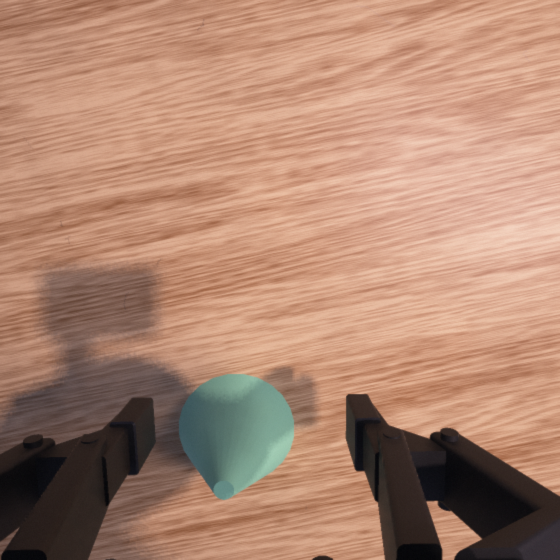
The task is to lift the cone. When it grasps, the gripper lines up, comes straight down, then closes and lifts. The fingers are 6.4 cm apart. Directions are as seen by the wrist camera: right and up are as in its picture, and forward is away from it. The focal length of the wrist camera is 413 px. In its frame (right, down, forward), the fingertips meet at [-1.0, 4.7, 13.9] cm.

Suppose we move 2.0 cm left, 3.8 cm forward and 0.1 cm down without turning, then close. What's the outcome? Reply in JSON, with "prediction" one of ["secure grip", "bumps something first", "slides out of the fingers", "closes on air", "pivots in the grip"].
{"prediction": "closes on air"}

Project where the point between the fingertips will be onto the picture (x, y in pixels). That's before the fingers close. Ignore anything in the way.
[209, 392]

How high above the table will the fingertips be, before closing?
2.9 cm

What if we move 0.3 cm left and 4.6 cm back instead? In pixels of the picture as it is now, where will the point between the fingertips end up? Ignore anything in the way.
[219, 488]

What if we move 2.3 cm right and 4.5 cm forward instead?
[308, 386]

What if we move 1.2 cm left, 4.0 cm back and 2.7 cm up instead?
[187, 362]

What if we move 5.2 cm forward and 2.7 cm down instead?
[258, 439]

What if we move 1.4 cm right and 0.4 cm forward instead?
[292, 415]

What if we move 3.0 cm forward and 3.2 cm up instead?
[255, 315]

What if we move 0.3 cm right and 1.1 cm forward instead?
[260, 408]

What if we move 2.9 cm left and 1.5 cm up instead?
[162, 375]
